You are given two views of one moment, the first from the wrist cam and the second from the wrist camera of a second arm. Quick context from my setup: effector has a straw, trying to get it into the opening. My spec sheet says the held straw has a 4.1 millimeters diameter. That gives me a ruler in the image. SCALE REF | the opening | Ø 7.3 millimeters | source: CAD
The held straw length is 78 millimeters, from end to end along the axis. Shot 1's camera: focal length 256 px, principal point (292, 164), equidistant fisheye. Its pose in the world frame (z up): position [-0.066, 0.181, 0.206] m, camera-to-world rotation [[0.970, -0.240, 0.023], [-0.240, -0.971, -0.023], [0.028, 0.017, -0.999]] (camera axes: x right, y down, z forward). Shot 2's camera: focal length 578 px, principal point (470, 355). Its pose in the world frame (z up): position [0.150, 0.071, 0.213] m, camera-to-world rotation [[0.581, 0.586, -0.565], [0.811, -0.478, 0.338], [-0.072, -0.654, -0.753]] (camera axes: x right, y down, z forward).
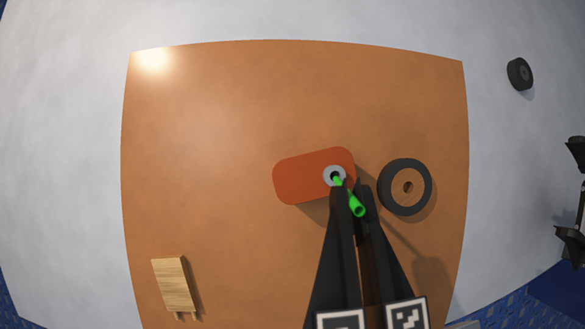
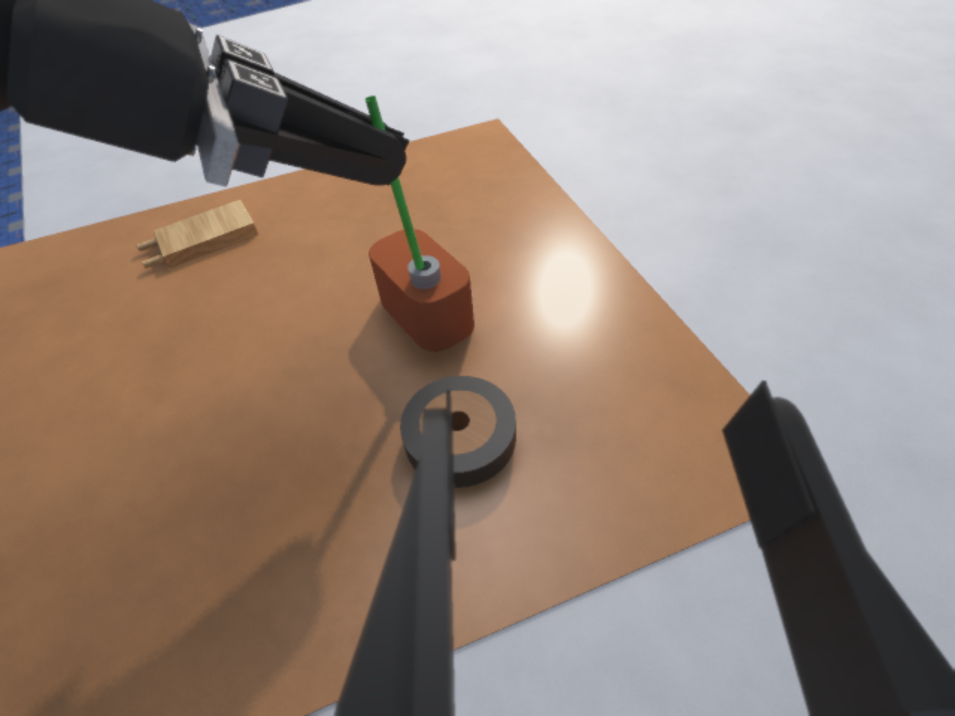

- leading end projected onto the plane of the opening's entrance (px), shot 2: (420, 267)

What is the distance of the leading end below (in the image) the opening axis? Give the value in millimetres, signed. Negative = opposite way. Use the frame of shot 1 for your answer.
+2
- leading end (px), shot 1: (335, 179)
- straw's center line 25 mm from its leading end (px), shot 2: (406, 220)
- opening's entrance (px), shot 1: (335, 176)
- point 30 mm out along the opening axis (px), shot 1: (345, 179)
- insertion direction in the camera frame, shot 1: [-0.03, -0.02, 1.00]
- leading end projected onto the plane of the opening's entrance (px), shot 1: (335, 179)
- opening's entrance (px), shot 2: (423, 265)

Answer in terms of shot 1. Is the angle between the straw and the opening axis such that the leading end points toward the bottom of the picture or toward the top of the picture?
up

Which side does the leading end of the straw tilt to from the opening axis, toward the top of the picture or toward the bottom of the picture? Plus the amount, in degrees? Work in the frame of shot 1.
4° up
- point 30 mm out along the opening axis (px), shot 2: (414, 211)
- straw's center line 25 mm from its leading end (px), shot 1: (340, 185)
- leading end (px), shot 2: (419, 266)
